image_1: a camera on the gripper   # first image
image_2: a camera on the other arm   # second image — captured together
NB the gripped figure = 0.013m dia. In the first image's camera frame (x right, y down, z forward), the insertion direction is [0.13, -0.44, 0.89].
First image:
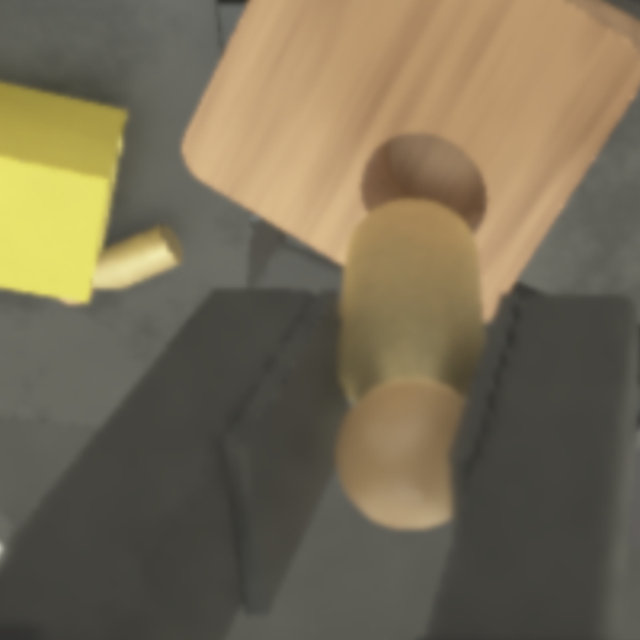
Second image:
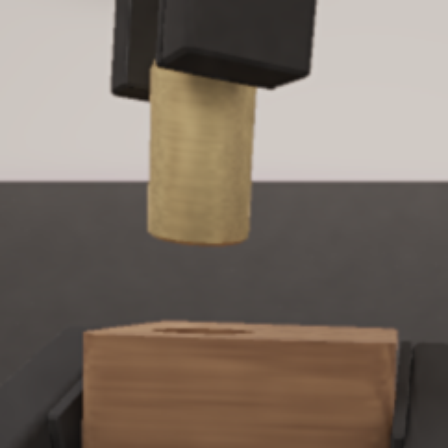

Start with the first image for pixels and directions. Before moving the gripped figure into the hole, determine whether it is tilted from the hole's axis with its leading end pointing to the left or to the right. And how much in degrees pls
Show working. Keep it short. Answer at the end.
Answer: Leading end at (412, 256)
30 mm back along its center line: (412, 424)
If it were straight, that would be at (315, 408)
The difference has a component of 91.2 px to the right
At about 12.14 px/mm, that's 91.2 / 12.14 = 7.5 mm
Its rear end leans asin(7.5 / 30) = 14° that way, so its leading end points to the left
Answer: left, 14°
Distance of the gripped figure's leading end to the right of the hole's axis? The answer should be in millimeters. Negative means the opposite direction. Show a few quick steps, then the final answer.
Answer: Leading end at (412, 256), hole at (423, 194)
Gap along the axis ≈ 12.7 mm
Pushed straight in, it lands at (443, 208)
Its miss has a component of 18.7 px to the right
Scale that way ≈ 9.13 px/mm
Offset = 18.7 / 9.13 = 2.0 mm
Answer: 2.0
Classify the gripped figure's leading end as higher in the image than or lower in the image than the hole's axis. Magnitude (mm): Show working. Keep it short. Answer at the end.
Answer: Leading end at (412, 256), hole at (423, 194)
Gap along the axis ≈ 12.7 mm
Pushed straight in, it lands at (443, 208)
Its miss has a component of 13.7 px toward the bottom of the picture
Scale that way ≈ 8.73 px/mm
Offset = 13.7 / 8.73 = 1.6 mm
Answer: lower, 1.6 mm
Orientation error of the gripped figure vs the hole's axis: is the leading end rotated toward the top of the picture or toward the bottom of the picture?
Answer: up
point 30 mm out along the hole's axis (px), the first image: (338, 318)
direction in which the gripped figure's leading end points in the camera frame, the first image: [-0.12, -0.49, 0.86]
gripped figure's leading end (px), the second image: (198, 236)
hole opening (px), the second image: (203, 331)
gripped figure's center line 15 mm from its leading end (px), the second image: (203, 119)
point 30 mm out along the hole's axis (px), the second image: (207, 107)
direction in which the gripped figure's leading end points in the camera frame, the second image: [-0.10, 0.94, 0.31]
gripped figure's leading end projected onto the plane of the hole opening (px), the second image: (196, 332)
